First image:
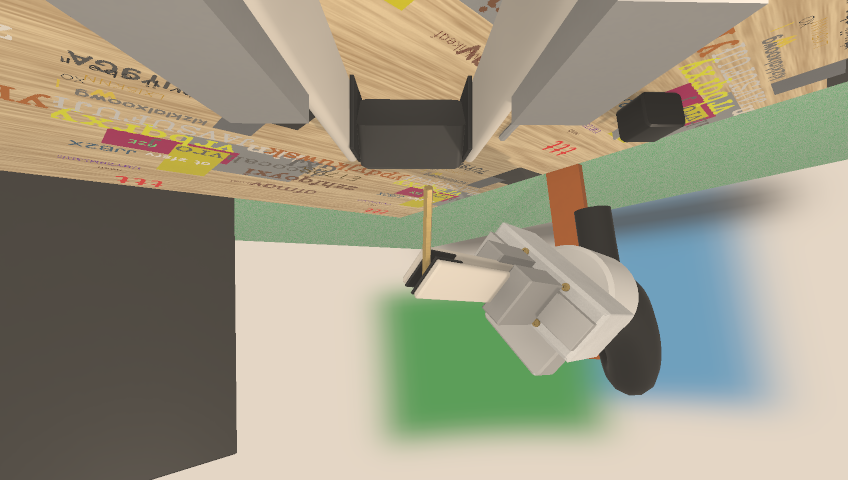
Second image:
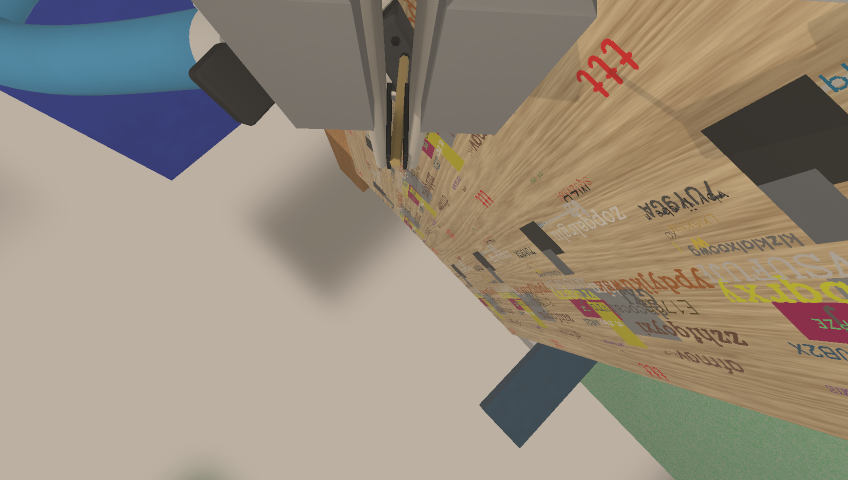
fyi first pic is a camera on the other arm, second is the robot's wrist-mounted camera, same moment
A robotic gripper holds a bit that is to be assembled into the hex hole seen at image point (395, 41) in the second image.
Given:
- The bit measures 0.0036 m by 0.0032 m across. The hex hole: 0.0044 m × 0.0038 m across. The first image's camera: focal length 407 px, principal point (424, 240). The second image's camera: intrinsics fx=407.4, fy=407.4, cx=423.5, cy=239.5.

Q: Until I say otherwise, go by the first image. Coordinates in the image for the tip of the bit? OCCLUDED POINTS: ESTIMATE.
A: (428, 187)

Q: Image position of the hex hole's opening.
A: (432, 153)

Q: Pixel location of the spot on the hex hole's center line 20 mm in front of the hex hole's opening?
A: (430, 200)

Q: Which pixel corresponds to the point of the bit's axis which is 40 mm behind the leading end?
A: (426, 265)

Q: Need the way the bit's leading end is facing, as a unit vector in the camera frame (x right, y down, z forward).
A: [0.02, -0.76, -0.65]

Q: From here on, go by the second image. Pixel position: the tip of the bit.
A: (404, 59)

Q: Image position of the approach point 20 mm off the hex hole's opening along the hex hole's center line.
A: (395, 66)

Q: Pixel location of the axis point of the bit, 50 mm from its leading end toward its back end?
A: (396, 146)

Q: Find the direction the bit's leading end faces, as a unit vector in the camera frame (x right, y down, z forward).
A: [0.02, -0.80, 0.60]

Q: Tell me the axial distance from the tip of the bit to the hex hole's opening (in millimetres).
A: 16.7 mm

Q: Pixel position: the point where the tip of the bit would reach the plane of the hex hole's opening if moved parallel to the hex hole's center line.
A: (404, 38)

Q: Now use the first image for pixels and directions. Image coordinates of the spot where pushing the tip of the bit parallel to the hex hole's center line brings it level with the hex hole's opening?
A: (429, 147)

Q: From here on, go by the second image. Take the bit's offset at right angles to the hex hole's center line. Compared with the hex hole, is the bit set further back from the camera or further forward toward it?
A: Further forward

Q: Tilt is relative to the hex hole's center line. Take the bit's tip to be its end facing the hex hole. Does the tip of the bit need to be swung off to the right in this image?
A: No.

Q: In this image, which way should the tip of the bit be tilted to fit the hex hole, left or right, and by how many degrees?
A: Left, 2.8 degrees

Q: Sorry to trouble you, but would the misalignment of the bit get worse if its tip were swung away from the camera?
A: No

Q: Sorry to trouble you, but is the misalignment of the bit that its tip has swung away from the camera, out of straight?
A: No
